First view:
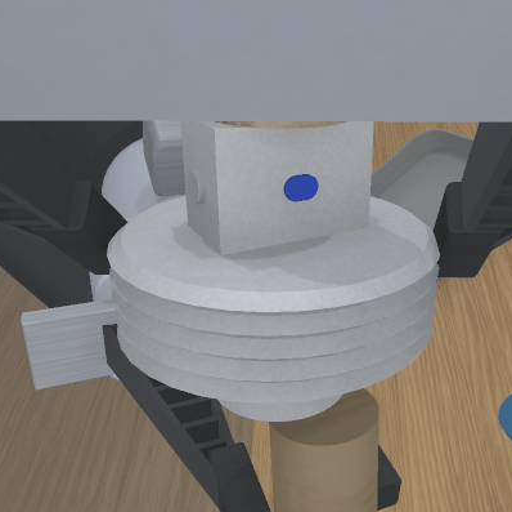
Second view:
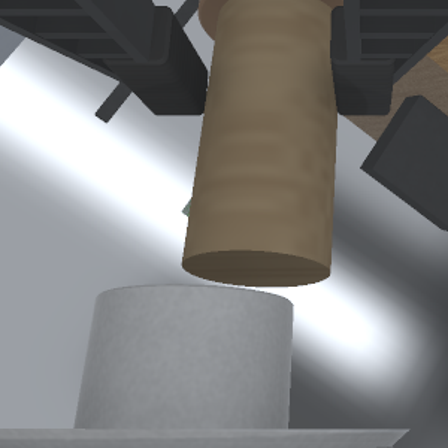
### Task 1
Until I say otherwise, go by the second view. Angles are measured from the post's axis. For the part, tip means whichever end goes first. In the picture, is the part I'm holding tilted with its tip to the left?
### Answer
Yes
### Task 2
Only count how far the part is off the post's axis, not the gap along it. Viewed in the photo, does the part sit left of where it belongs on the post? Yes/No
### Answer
Yes
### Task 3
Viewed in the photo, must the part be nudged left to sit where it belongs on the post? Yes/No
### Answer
No
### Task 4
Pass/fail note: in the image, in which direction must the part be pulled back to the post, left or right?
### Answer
Right
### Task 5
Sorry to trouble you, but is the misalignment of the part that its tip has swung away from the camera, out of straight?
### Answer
No
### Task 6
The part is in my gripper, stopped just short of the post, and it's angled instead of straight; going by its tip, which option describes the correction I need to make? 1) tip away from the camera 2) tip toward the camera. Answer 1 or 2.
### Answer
1
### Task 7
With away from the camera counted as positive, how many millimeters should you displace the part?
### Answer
3.8 mm
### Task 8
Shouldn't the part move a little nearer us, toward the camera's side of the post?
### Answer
No
